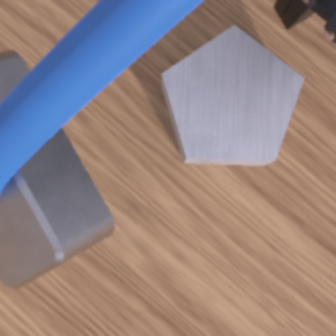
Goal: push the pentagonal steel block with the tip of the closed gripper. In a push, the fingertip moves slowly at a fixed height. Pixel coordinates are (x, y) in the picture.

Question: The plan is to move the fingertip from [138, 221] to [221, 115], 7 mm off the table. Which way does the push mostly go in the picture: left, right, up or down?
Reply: up

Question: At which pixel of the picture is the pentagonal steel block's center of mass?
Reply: [228, 104]

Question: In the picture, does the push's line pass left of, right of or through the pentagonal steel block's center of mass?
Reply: Through it

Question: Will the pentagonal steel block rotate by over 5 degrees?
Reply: No.
